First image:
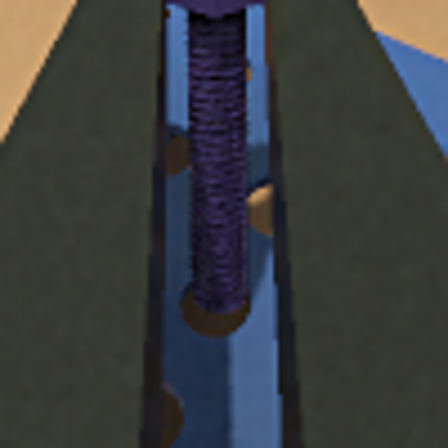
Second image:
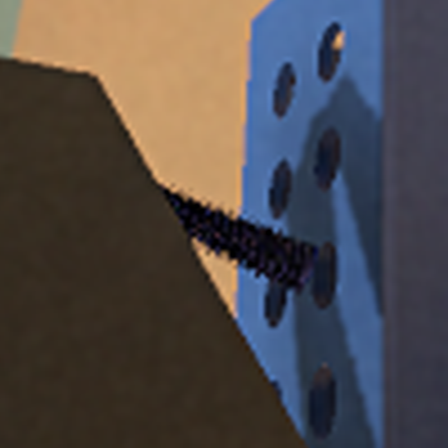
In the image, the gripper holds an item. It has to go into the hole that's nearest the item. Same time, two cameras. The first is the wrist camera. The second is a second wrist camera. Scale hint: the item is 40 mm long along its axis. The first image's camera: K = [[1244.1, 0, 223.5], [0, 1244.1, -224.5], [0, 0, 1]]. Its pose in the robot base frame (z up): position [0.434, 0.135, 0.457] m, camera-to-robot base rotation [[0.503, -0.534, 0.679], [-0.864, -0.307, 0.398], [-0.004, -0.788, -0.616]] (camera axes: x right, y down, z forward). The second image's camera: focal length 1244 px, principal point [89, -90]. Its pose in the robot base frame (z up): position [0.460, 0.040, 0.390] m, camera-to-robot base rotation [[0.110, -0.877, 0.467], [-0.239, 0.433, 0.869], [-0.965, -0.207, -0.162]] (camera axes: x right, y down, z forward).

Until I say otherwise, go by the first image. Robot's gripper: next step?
Swing the item's tail end 20° nearer to the camera, pivoting on its leading end. Move the item 1 mm to the left. Then push it straight in.
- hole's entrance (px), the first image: [215, 303]
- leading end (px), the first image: [220, 294]
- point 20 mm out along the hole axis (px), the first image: [213, 192]
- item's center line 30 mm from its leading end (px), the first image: [216, 38]
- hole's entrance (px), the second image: [324, 275]
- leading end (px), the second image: [308, 270]
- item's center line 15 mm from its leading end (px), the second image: [181, 215]
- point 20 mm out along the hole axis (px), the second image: [152, 245]
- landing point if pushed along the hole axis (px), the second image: [326, 273]
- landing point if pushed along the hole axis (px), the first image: [220, 305]
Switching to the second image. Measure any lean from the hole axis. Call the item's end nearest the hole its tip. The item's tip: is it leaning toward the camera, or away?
toward
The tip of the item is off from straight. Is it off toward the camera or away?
toward
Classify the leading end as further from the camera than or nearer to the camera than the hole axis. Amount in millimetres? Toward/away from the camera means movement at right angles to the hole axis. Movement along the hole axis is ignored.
nearer, 1 mm
